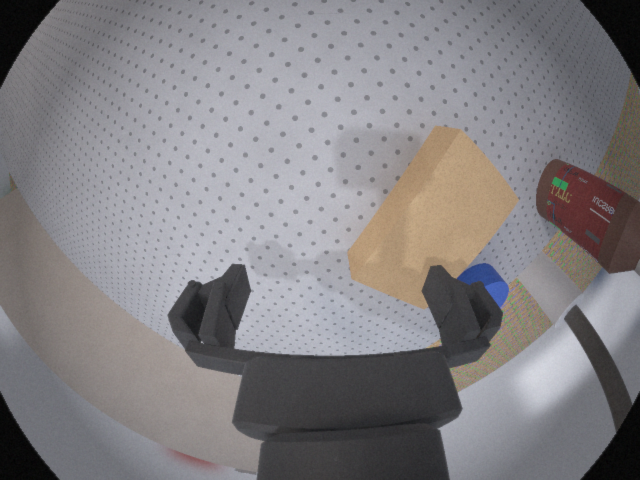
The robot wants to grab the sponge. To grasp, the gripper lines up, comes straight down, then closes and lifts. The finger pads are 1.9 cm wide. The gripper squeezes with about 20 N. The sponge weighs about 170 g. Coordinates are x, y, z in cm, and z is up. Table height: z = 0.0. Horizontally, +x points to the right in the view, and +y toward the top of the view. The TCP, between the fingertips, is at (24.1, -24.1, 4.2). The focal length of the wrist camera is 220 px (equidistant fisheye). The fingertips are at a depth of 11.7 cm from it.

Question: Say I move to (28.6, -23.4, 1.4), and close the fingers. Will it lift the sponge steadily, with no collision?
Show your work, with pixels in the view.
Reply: Open fingertips: (329, 242) and (466, 243)
Their height above the table: 1.4 cm
Way in: a finger hits the sponge at (481, 243).
Answer: No

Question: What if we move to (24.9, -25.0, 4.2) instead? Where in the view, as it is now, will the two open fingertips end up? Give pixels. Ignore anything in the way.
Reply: (264, 290) and (432, 289)
